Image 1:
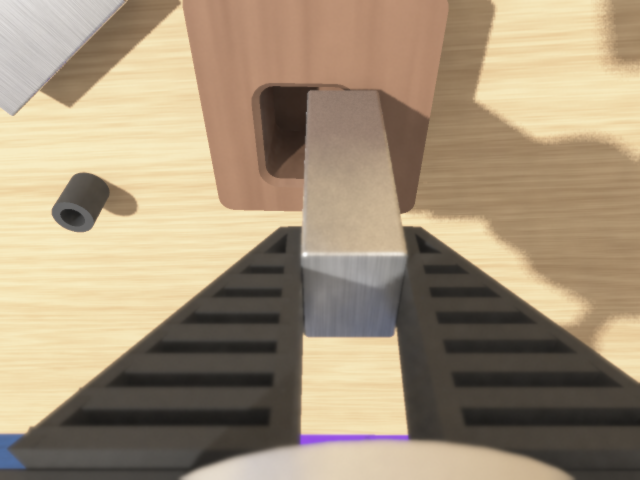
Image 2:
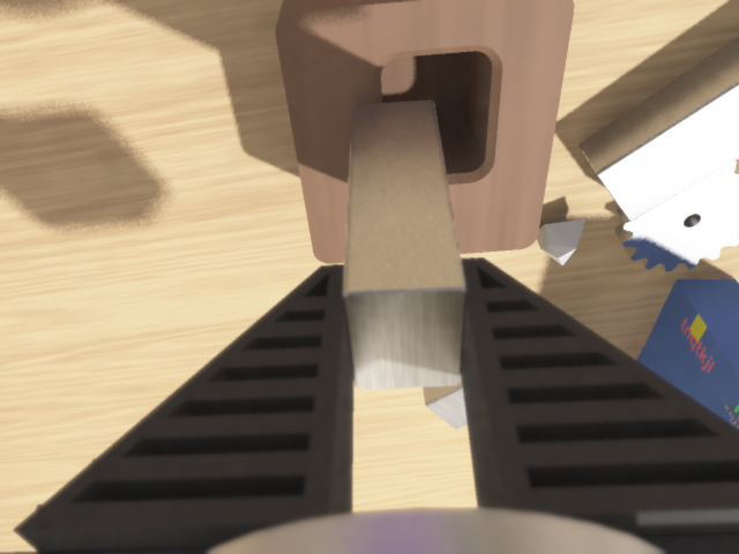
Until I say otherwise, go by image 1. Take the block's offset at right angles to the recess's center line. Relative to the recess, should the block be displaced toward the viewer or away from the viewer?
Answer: Away from the viewer
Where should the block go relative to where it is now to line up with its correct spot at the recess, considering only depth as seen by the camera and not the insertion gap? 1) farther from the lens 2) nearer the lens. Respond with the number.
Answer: 1
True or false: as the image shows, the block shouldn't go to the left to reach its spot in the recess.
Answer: False
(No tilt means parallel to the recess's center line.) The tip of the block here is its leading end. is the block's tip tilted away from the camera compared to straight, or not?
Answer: yes
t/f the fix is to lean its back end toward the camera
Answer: false
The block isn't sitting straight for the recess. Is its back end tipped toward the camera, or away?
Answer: Toward
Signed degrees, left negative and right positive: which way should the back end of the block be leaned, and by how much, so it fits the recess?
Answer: -2.1°
